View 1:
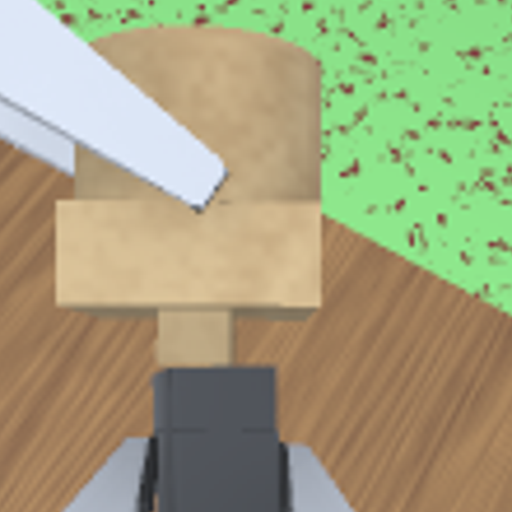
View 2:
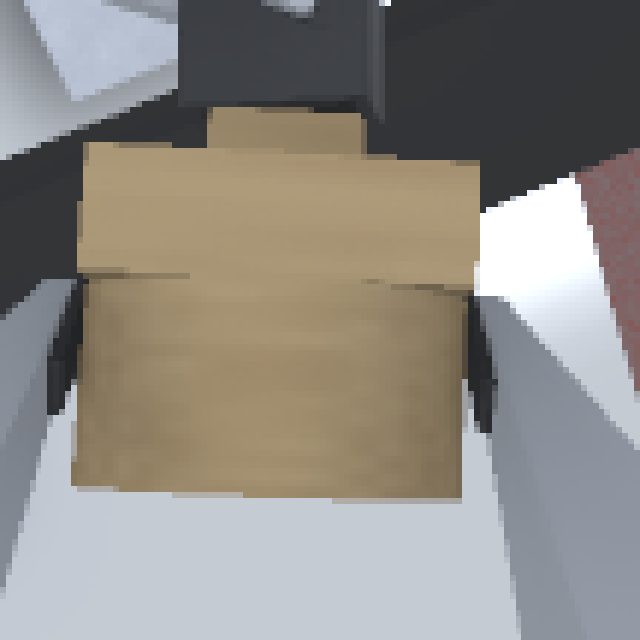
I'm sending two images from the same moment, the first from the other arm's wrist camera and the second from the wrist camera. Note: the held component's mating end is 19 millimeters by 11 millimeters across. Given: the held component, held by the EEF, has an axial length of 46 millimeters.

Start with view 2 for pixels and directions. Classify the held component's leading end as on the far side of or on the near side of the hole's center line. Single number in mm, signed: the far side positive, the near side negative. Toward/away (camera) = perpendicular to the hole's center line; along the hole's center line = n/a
-2.0
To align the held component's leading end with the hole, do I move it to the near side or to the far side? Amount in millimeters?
far side, 2.0 mm
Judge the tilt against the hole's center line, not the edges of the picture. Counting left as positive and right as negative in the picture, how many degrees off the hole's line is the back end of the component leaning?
3°
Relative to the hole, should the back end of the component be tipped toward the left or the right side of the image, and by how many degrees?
Toward the right side, 3 degrees
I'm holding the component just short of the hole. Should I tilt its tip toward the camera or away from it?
Away from the camera.
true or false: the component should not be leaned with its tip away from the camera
false
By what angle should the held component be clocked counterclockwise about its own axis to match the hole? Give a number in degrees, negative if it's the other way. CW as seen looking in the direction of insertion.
12
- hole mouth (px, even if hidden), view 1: [210, 370]
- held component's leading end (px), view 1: [197, 366]
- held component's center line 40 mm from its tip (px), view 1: [199, 111]
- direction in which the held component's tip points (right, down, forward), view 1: [-0.01, 1.00, 0.00]
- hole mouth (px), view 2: [283, 118]
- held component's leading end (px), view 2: [287, 119]
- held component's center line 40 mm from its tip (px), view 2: [270, 439]
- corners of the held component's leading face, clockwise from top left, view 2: [213, 105], [360, 113], [355, 133], [217, 125]
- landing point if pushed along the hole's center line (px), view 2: [287, 113]
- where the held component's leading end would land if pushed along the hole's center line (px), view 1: [197, 371]
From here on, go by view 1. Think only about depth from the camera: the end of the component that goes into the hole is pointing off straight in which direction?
Away from the camera
